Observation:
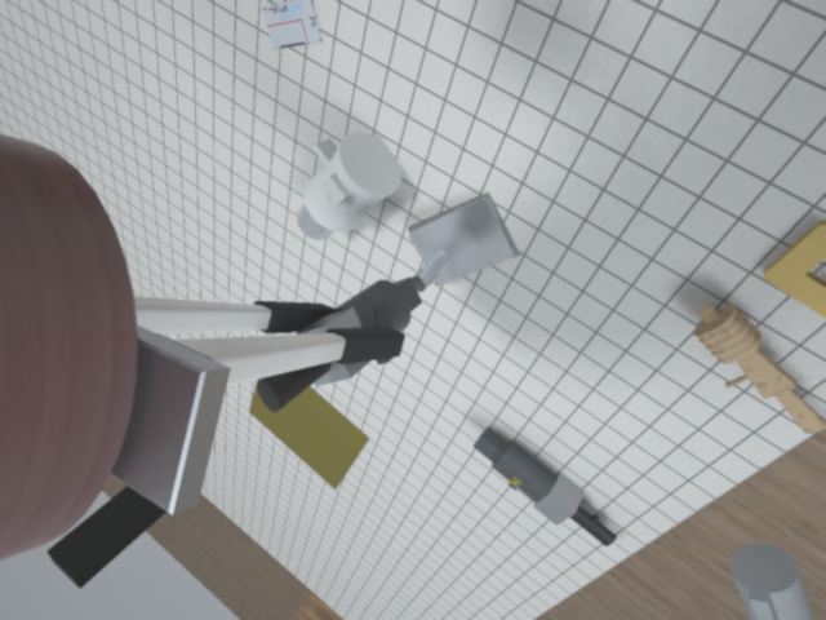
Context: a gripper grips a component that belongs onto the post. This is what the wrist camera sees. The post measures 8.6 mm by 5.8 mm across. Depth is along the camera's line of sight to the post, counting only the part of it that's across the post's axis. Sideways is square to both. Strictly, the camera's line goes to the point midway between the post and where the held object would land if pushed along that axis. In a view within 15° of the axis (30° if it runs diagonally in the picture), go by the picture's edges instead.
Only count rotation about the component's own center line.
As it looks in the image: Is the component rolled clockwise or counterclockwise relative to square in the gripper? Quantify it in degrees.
counterclockwise, 31.9°

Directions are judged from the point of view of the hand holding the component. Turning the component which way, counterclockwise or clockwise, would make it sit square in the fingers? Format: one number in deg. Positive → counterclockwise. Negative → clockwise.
-31.9

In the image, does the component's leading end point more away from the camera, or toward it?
away

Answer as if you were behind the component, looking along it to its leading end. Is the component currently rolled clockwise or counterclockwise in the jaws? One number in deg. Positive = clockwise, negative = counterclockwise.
-31.9
